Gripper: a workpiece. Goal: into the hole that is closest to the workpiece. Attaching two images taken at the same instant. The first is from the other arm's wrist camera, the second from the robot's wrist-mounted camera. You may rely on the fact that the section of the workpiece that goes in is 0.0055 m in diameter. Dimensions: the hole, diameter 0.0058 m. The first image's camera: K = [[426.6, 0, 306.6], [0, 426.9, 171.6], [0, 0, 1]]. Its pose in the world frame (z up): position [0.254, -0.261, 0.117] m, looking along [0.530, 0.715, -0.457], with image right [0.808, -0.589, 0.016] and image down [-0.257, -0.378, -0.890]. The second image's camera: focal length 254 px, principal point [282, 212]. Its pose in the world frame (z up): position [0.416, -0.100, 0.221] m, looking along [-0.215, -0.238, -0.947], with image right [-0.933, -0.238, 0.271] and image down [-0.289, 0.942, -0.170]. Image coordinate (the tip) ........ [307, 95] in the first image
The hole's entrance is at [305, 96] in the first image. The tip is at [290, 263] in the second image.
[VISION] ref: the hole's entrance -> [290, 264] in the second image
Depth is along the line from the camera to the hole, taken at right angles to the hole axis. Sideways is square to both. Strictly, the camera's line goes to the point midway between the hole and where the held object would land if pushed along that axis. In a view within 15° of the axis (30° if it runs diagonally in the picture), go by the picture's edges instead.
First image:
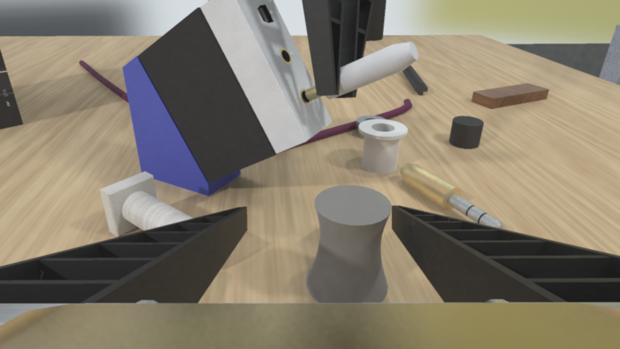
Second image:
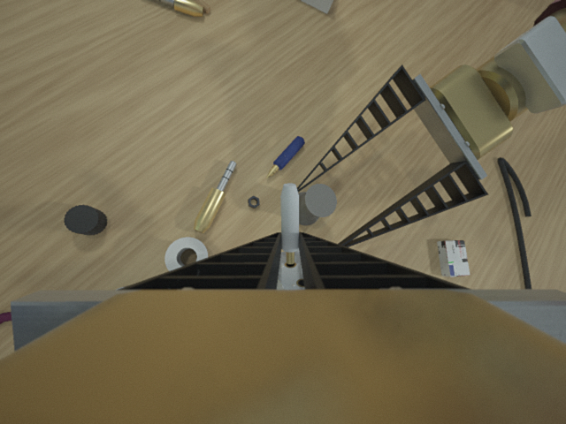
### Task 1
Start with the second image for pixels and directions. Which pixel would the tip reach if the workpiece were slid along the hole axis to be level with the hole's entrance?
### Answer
[290, 264]

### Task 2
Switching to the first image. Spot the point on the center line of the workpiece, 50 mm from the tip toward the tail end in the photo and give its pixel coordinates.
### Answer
[408, 53]

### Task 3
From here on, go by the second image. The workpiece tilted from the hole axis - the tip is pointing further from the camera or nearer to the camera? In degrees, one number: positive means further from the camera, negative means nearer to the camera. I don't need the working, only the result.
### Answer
-3

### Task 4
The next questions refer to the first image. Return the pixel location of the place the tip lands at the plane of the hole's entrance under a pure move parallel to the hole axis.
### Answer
[305, 96]

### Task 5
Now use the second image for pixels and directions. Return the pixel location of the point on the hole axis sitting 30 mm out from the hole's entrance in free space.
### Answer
[289, 223]

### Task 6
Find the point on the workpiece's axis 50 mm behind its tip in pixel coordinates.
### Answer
[289, 188]
